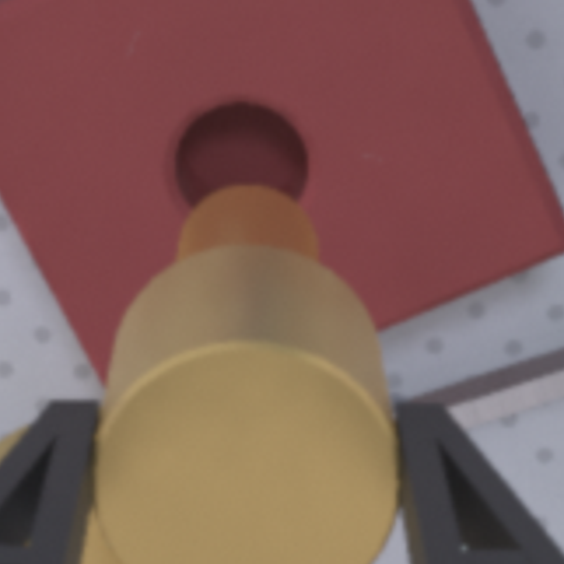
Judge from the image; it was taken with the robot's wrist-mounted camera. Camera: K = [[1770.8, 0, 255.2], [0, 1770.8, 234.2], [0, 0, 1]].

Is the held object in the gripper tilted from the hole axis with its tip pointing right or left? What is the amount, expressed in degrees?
Left, 2 degrees
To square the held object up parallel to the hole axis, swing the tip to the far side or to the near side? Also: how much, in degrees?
Near side, 1 degree
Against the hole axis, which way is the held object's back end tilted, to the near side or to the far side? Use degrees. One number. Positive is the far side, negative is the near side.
-1
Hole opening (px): [241, 170]
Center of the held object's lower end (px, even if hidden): [248, 245]
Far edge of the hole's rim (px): [233, 233]
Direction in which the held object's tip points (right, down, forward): [0.00, -0.32, 0.95]
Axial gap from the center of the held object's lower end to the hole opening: 26 mm
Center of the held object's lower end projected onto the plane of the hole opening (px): [255, 177]
